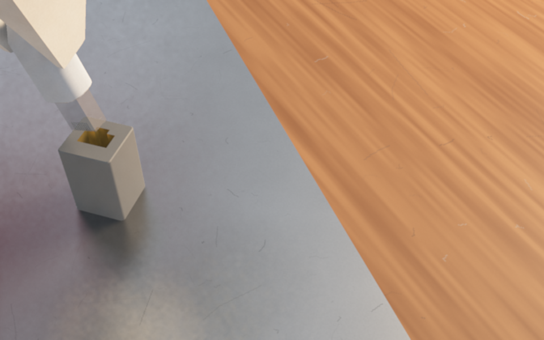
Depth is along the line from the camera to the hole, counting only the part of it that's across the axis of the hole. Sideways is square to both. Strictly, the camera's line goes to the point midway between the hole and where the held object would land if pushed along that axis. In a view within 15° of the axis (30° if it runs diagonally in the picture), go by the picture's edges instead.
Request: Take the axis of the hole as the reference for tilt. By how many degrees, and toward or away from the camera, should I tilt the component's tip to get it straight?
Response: 11 degrees, away from the camera.
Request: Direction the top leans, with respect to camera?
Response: Away from the camera.
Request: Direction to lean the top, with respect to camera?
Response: Toward the camera.
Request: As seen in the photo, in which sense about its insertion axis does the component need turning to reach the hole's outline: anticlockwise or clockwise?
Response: anticlockwise
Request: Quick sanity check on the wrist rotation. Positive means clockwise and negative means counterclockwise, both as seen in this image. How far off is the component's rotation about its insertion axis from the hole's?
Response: 6°
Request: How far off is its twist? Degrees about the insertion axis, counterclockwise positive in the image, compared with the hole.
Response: -6
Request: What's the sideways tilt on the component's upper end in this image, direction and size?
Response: Left, 14°
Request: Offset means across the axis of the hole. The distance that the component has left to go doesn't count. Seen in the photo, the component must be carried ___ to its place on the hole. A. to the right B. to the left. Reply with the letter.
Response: A
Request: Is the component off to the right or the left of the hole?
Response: It's off to the left.
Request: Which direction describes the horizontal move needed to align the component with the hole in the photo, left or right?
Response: Right
